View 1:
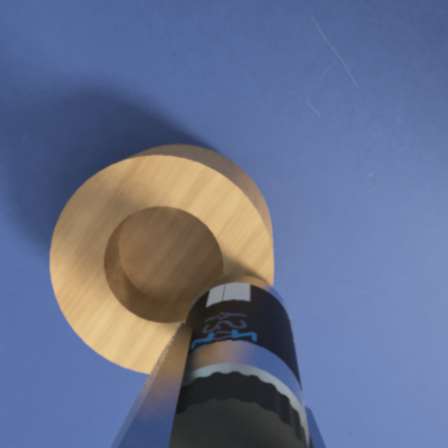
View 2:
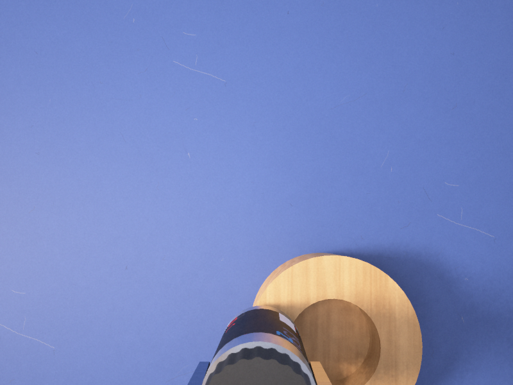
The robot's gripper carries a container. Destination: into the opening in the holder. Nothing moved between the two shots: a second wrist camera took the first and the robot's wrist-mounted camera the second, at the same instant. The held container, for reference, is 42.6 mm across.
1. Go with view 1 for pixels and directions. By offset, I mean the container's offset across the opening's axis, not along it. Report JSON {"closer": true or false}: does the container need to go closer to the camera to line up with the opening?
{"closer": true}
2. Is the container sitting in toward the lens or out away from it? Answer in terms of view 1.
out
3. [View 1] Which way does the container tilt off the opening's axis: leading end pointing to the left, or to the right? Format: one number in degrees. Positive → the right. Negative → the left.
-1.1
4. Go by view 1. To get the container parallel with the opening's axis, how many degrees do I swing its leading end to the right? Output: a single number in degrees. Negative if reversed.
+1.1
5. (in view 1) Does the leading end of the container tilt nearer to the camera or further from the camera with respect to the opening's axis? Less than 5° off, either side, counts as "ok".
ok
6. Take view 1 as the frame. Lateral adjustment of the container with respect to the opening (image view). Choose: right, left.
Left
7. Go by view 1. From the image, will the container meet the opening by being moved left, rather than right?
Yes
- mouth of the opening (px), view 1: x=163, y=265
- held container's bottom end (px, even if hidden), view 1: x=239, y=323
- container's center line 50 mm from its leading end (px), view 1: x=233, y=394
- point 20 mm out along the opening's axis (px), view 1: x=152, y=283
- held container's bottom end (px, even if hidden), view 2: x=261, y=345
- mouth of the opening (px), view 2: x=334, y=346
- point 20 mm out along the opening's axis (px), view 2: x=341, y=357
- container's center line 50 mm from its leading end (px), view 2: x=259, y=381
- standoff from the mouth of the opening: 2.4 mm
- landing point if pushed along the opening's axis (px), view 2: x=261, y=344
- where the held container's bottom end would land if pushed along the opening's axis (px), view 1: x=239, y=320
